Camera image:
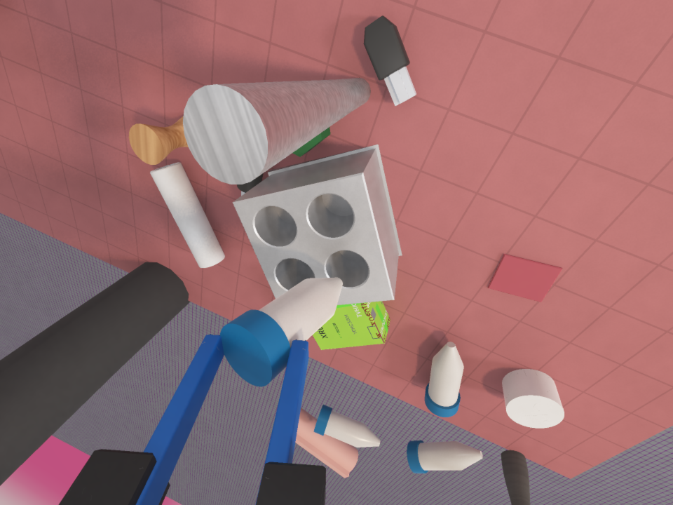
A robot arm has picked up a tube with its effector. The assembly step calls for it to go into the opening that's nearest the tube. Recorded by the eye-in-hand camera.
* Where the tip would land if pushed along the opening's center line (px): (340, 276)
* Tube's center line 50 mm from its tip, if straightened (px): (313, 348)
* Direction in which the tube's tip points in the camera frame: [0.53, -0.34, 0.78]
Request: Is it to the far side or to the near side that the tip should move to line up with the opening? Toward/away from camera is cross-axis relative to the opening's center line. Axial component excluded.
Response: Near side
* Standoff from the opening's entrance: 5.7 mm
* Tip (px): (338, 282)
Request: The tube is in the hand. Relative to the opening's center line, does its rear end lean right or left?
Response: Left
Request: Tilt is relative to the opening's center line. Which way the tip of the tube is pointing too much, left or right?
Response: It points too much to the right.
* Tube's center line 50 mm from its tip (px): (277, 329)
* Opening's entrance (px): (346, 270)
